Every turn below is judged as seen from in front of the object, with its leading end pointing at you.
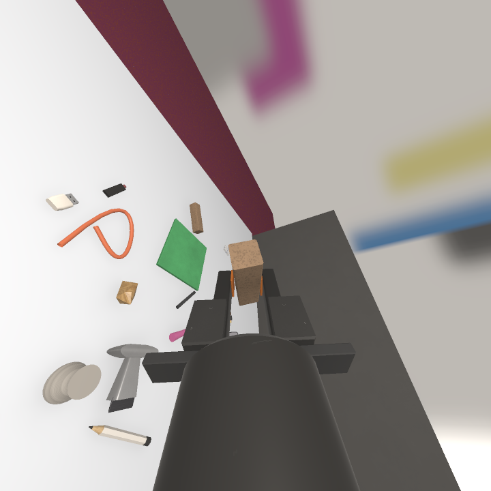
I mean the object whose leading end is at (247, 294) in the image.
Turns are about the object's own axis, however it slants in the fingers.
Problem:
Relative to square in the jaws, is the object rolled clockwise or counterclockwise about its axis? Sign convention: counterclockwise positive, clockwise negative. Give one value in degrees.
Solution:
-10
